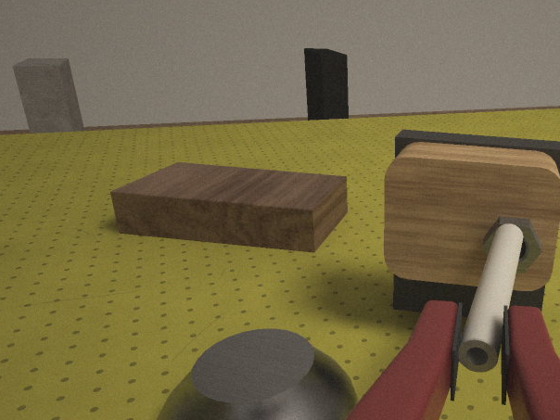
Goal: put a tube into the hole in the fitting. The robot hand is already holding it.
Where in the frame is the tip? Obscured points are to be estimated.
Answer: (509, 236)
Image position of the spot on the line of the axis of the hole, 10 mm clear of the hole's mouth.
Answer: (512, 259)
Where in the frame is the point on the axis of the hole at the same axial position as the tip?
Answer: (512, 257)
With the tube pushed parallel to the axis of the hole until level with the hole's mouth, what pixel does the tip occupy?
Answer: (509, 229)
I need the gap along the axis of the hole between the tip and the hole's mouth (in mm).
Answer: 7.6 mm
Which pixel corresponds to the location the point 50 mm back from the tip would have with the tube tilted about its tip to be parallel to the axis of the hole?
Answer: (508, 300)
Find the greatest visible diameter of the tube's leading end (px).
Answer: 28 px
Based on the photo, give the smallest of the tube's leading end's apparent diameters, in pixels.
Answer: 25 px
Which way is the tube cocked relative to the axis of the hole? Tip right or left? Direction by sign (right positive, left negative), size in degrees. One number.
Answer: 6
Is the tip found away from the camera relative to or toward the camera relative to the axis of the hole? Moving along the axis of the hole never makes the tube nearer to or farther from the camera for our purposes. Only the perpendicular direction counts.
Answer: toward
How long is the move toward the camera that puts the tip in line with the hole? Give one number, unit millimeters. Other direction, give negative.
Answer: -9.3
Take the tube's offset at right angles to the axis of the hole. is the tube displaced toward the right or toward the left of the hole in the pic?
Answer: toward the left
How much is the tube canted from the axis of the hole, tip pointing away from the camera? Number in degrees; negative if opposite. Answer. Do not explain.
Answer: -1
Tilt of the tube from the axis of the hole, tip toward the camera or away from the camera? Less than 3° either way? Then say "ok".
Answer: ok
